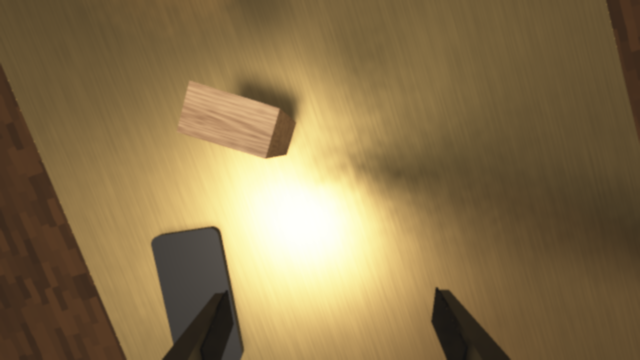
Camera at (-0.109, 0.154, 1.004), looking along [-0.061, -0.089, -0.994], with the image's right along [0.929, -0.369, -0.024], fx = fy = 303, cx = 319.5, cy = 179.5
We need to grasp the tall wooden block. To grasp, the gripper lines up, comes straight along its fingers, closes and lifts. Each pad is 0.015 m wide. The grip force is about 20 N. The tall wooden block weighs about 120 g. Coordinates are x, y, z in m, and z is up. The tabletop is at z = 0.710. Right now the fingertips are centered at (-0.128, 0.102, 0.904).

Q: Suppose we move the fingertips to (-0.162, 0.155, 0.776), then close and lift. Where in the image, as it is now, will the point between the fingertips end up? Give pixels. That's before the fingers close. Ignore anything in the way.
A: (262, 171)

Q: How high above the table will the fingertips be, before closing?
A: 0.066 m

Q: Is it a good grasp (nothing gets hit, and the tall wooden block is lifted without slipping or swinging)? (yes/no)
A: no
